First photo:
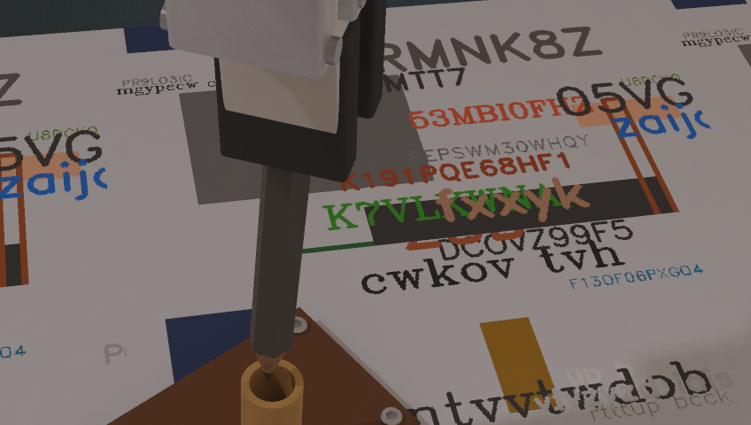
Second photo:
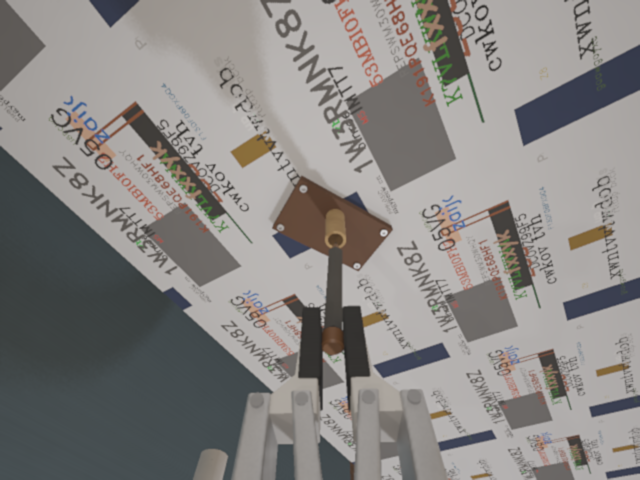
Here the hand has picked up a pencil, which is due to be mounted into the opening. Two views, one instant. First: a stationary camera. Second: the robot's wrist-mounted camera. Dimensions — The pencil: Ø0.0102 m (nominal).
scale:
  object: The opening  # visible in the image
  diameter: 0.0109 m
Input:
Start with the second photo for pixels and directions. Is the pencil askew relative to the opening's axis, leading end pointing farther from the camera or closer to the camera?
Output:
Farther
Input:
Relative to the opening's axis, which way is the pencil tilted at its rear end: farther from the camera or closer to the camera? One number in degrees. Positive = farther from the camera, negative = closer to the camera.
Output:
-2
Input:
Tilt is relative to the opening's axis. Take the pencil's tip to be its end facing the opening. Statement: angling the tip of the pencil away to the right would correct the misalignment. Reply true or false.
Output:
false
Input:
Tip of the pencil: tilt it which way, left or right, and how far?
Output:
2° to the left
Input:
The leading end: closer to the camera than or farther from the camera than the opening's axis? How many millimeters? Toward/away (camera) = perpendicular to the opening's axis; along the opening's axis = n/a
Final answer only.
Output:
1 mm farther
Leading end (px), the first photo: (267, 376)
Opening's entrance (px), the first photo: (272, 383)
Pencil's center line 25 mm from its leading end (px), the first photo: (274, 306)
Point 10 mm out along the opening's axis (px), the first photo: (273, 356)
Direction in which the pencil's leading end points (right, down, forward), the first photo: [-0.11, 0.70, 0.70]
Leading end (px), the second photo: (335, 243)
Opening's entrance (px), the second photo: (335, 240)
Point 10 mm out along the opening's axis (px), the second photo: (335, 248)
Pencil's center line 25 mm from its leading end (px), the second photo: (335, 263)
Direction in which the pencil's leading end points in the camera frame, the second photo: [0.06, -0.50, 0.86]
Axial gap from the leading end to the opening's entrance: 2 mm
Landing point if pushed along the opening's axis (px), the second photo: (335, 241)
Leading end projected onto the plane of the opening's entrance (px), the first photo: (267, 381)
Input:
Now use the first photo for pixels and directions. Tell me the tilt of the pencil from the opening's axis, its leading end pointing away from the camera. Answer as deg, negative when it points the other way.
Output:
-1
